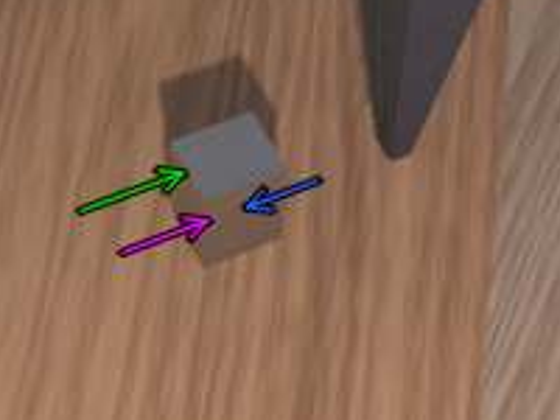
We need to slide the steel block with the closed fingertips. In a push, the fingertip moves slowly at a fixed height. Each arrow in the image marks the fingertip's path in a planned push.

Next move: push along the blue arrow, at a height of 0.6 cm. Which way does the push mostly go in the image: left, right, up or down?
left

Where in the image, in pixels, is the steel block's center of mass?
[227, 190]

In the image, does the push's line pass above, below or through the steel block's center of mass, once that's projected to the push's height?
Through it

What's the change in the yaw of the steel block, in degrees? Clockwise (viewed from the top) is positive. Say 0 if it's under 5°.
0
